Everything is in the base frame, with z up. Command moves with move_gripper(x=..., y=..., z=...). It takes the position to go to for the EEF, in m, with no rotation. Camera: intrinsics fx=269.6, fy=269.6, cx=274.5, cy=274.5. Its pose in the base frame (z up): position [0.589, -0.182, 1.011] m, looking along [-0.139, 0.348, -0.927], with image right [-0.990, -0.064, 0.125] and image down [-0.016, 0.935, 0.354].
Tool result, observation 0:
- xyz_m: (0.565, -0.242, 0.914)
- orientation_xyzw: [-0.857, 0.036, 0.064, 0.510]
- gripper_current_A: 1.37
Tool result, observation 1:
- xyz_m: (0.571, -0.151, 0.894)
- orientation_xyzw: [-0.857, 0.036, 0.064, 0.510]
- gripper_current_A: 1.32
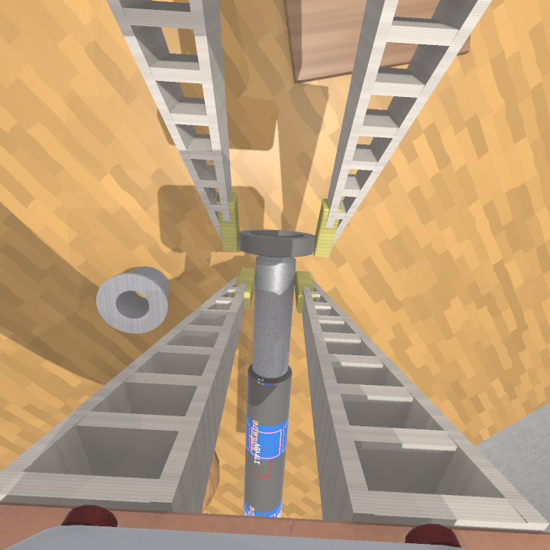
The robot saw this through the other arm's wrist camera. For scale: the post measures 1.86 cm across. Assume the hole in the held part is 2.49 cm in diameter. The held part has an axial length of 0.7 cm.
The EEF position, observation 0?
(0.565, -0.242, 0.914)

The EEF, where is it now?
(0.571, -0.151, 0.894)
